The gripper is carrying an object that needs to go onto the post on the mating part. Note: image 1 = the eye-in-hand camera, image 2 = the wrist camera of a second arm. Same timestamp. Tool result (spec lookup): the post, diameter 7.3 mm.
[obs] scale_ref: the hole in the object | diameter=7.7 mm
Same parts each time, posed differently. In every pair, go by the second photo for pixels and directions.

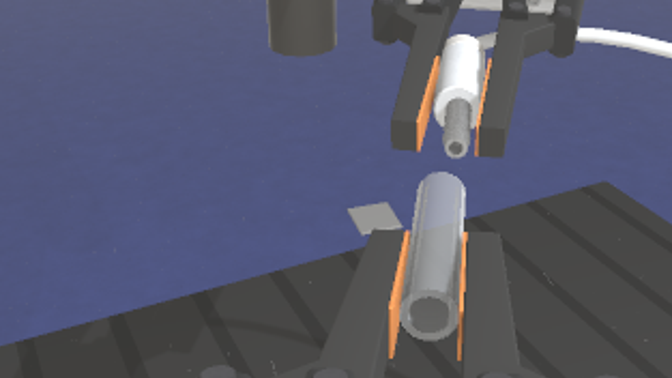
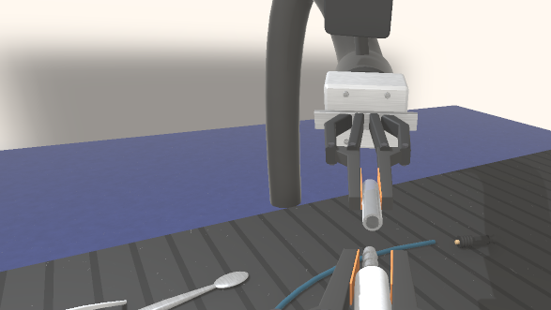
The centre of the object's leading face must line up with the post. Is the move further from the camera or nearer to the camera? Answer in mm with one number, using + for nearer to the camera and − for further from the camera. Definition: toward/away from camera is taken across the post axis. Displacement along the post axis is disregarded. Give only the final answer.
-2.0
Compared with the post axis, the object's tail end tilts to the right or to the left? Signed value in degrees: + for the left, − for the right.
0
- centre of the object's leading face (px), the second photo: [372, 222]
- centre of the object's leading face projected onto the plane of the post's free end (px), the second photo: [374, 247]

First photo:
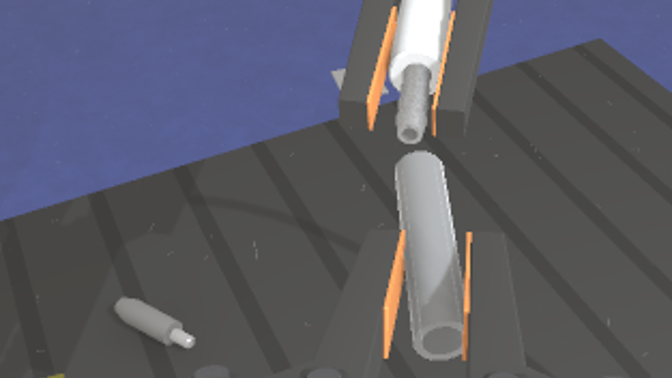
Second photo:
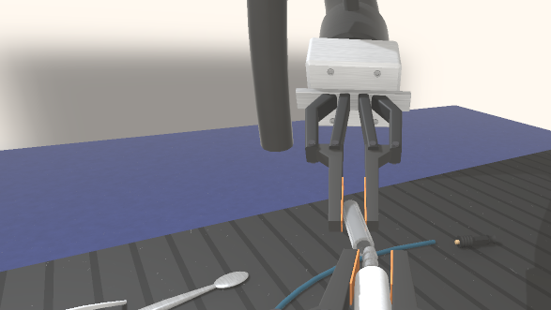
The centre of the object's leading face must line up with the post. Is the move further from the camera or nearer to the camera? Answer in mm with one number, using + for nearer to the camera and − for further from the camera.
2.4
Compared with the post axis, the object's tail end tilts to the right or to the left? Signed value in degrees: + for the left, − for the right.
9
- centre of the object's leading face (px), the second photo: [363, 246]
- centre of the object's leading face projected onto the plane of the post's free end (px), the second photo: [364, 256]

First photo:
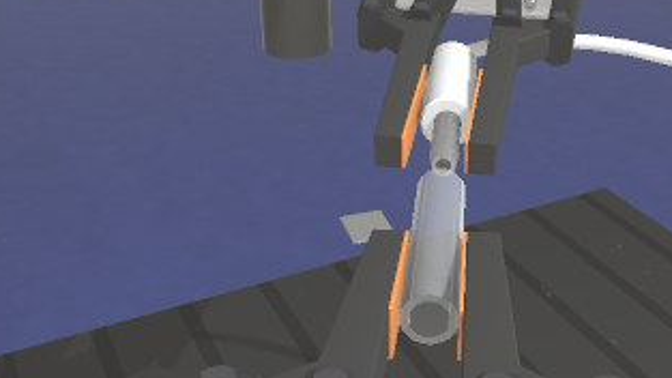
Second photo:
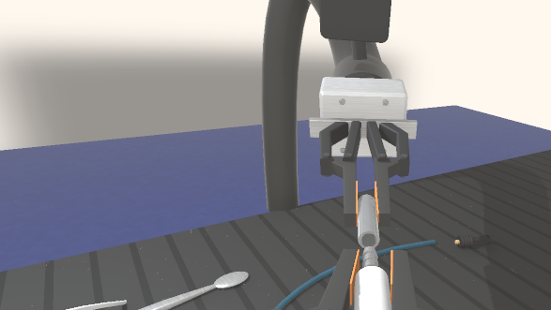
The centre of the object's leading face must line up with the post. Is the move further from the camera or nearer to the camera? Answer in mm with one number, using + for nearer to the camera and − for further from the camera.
0.0
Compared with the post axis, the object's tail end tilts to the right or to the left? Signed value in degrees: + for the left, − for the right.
0
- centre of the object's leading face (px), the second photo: [368, 240]
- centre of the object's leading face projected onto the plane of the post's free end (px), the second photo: [369, 251]

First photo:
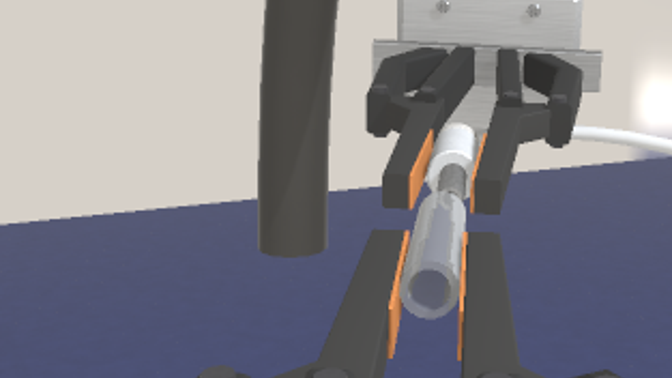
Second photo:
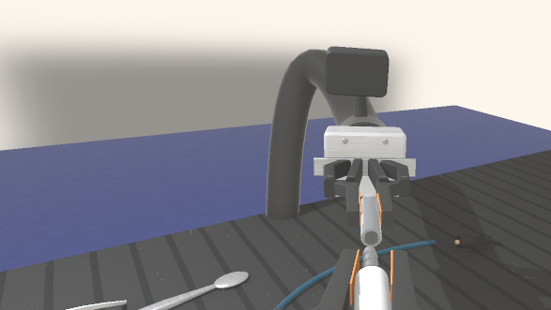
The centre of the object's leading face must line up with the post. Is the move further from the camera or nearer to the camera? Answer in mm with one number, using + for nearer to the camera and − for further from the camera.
0.2
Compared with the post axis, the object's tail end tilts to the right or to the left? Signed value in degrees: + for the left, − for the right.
0
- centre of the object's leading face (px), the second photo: [371, 238]
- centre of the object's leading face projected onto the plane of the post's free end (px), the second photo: [372, 251]

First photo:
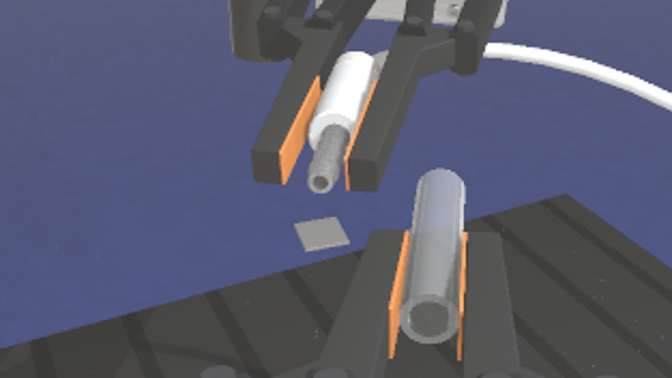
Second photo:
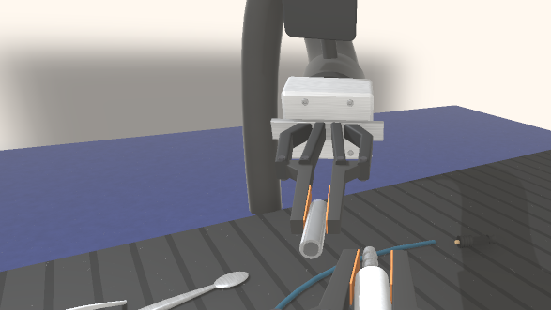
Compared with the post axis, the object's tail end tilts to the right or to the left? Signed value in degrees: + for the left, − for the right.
0
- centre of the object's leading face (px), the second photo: [310, 249]
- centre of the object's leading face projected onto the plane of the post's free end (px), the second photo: [310, 251]

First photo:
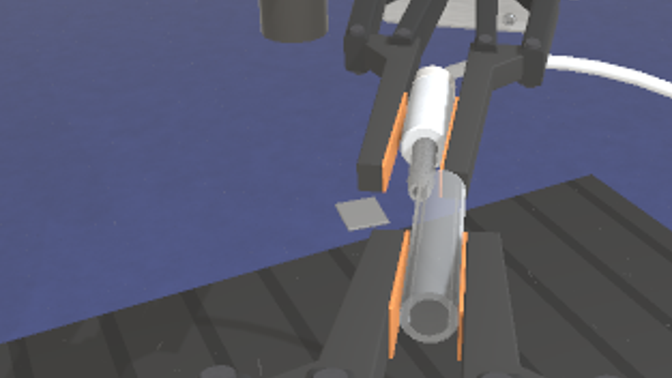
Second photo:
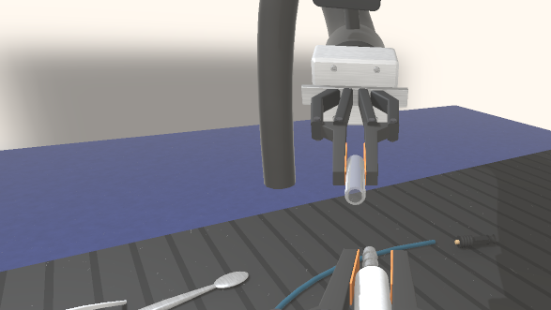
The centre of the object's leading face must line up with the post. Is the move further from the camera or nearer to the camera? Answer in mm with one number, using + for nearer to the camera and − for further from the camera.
-17.6
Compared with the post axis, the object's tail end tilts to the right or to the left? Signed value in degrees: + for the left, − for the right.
0
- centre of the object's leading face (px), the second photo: [355, 195]
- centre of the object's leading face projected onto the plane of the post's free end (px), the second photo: [355, 218]
